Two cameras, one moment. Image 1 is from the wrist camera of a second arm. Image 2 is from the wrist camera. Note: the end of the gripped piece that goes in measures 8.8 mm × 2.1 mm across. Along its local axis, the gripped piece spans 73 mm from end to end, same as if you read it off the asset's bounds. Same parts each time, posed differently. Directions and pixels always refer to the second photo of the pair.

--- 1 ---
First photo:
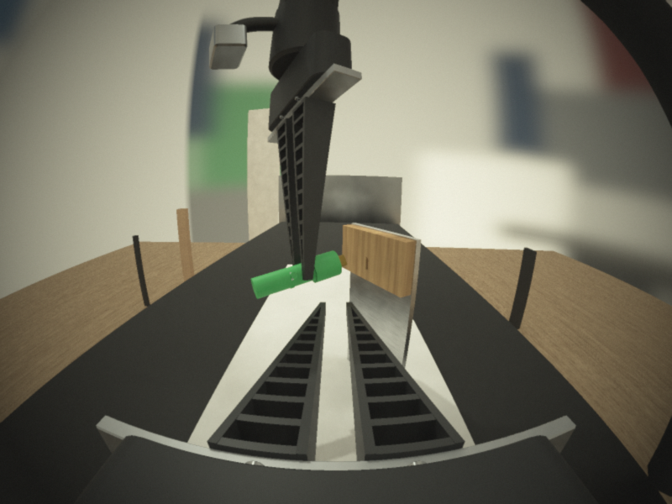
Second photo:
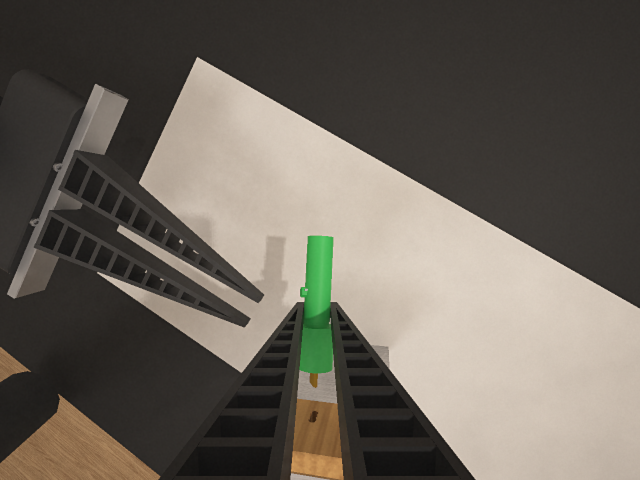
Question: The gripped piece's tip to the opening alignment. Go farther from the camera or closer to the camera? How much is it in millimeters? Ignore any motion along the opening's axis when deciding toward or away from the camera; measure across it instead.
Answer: farther, 5.9 mm

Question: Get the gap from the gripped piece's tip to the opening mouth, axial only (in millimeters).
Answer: 20.1 mm

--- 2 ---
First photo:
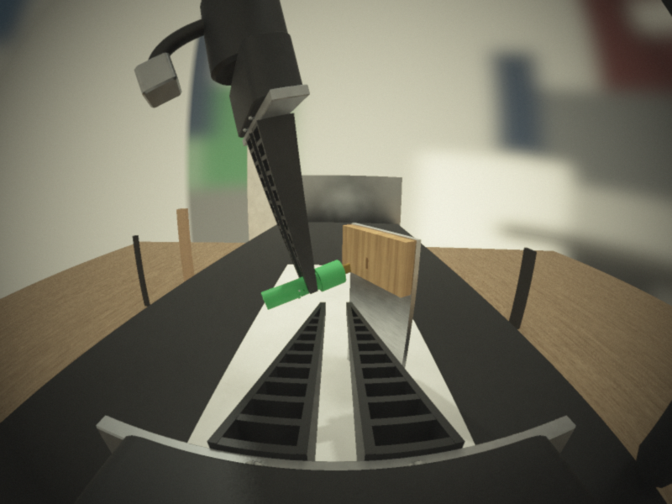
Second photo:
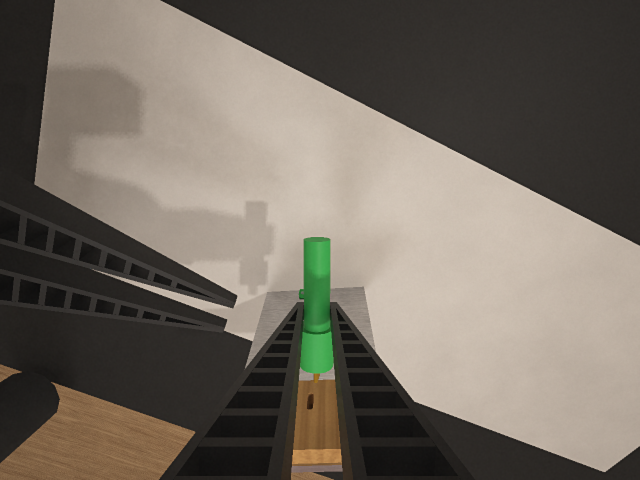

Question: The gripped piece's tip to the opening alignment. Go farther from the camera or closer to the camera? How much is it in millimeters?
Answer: closer, 2.0 mm

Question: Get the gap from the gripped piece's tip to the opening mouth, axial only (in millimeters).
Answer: 13.0 mm

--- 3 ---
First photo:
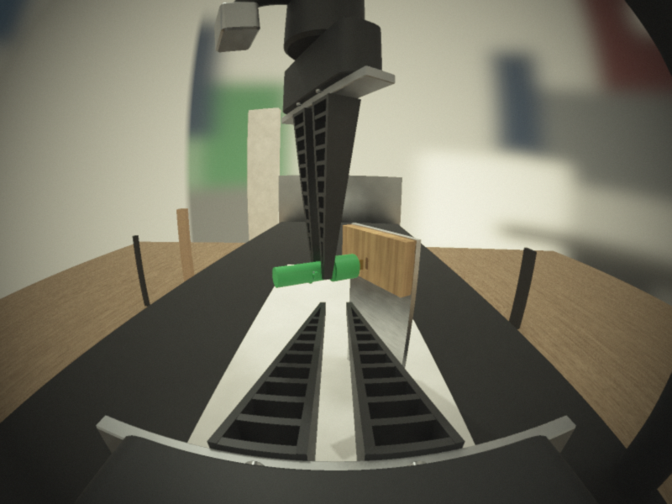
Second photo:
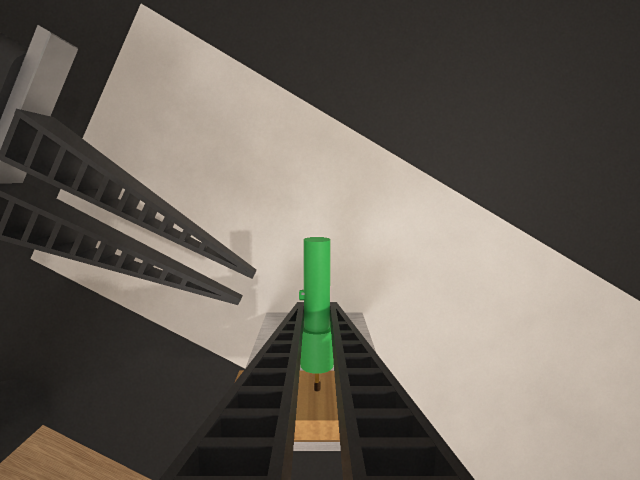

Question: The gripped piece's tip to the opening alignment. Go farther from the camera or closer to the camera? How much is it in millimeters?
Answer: 0.0 mm

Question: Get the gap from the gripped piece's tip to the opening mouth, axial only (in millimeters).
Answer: 3.9 mm
